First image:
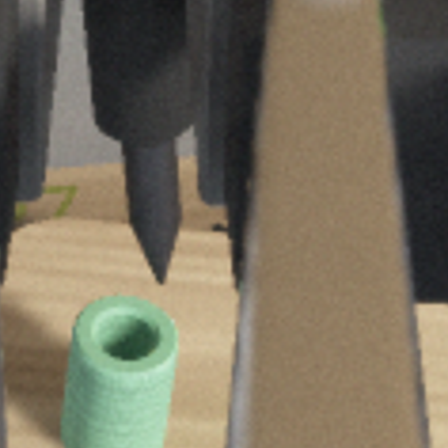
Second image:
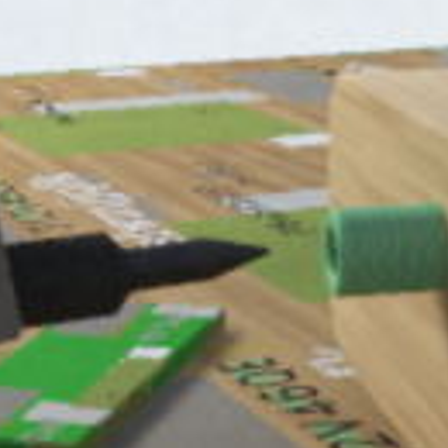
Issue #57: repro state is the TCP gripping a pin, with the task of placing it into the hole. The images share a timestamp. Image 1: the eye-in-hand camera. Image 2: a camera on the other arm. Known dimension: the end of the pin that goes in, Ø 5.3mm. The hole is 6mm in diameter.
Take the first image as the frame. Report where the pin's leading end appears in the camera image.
[161, 282]

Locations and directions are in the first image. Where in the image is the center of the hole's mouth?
[126, 332]

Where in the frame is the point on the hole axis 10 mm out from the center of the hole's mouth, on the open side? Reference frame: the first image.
[137, 257]

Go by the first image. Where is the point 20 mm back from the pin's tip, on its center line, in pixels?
[146, 115]

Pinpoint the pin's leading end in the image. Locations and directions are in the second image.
[268, 250]

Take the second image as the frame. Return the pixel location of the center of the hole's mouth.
[331, 253]

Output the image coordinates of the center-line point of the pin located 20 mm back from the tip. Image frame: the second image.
[112, 272]

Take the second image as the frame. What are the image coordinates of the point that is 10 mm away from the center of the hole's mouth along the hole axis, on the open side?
[250, 258]

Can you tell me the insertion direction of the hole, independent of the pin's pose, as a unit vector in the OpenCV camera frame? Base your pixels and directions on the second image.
[0.97, -0.08, 0.21]

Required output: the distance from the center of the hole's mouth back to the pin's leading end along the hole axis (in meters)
0.0073

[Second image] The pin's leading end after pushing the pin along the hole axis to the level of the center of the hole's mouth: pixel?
[326, 247]

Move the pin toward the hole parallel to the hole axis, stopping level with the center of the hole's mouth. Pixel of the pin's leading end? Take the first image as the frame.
[152, 336]

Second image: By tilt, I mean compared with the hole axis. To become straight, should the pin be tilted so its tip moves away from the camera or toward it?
It should be tilted so its tip moves toward the camera.

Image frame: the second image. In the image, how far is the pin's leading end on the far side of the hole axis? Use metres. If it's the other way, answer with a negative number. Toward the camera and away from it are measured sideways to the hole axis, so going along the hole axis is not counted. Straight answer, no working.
0.0026

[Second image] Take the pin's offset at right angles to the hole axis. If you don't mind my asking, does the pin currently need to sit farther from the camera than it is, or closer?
closer
